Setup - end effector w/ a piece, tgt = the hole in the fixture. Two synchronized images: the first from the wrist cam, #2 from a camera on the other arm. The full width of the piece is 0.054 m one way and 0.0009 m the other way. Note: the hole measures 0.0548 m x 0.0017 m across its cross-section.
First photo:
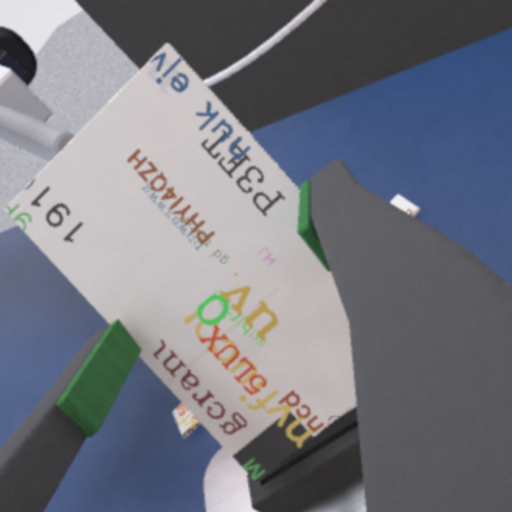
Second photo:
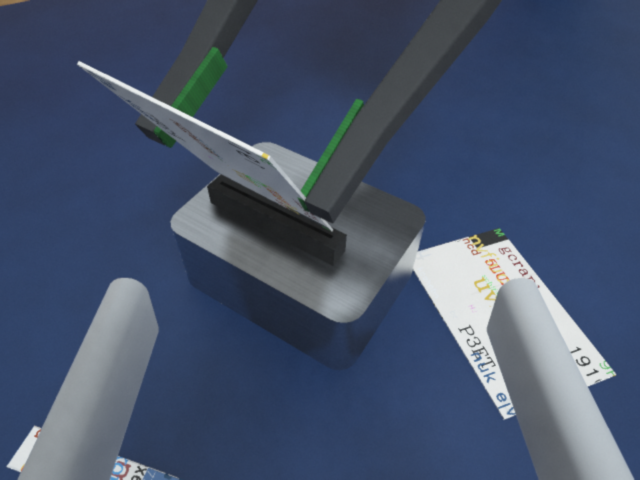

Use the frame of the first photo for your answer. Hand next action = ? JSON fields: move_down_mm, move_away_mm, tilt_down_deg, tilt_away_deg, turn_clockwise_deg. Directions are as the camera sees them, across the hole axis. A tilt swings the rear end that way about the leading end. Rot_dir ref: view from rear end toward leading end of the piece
{"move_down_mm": 0.1, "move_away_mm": -0.2, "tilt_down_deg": 7, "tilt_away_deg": -32, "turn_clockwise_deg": 1}
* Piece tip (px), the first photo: (342, 414)
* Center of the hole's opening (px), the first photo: (354, 424)
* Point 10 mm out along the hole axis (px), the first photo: (331, 405)
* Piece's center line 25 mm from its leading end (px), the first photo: (268, 332)
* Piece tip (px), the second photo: (272, 199)
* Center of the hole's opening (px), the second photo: (273, 208)
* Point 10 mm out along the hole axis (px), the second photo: (272, 190)
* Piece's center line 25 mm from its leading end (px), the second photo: (252, 182)
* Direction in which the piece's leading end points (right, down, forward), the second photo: [0.19, 0.16, 0.97]
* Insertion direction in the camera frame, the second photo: [-0.01, 0.64, 0.77]
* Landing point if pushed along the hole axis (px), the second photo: (273, 209)
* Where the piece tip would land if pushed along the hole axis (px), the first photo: (354, 424)
